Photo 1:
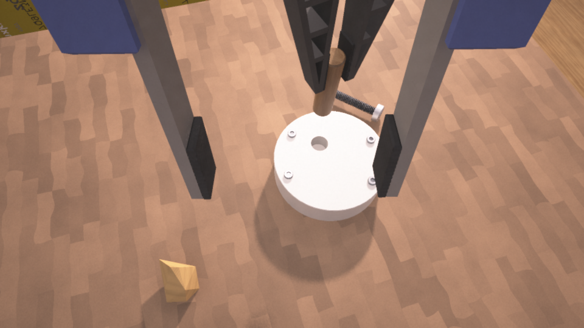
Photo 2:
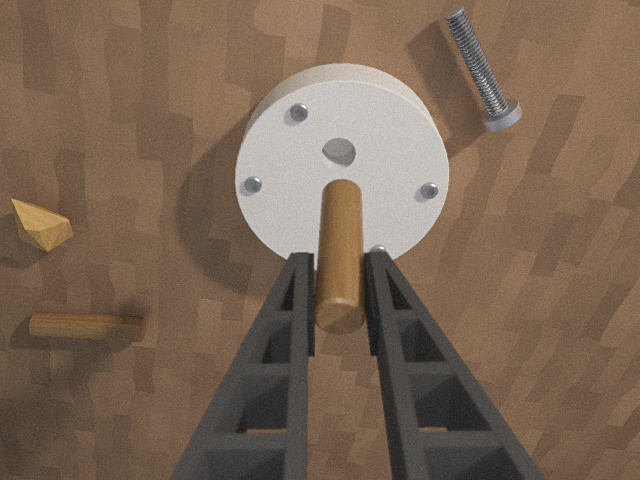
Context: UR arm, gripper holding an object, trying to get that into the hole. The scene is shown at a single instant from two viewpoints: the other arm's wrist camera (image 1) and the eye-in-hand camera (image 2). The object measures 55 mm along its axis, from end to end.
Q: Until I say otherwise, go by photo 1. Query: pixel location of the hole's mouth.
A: (319, 143)
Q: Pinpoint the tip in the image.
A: (322, 108)
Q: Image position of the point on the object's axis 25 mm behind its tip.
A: (326, 87)
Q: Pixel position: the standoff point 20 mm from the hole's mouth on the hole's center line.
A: (322, 129)
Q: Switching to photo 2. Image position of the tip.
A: (341, 194)
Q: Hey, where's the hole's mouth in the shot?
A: (338, 153)
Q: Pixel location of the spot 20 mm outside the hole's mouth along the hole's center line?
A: (340, 177)
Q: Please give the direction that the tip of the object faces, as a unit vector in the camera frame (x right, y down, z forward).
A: [0.04, -0.62, 0.78]
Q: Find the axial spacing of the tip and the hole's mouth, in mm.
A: 40
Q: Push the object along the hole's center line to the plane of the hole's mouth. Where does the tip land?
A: (338, 144)
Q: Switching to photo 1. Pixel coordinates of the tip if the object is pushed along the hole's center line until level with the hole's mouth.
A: (317, 139)
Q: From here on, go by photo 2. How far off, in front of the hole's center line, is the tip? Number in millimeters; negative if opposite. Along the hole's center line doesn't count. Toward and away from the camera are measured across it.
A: 4
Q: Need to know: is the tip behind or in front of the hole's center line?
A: in front
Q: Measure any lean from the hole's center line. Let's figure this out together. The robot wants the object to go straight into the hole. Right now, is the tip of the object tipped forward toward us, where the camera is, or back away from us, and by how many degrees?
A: Forward toward us, 6 degrees.
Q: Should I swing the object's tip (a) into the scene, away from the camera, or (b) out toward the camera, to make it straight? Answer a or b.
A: a
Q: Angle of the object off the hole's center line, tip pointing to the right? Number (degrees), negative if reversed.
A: 3
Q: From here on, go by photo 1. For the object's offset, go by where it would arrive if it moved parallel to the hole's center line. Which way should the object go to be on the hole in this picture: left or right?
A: right
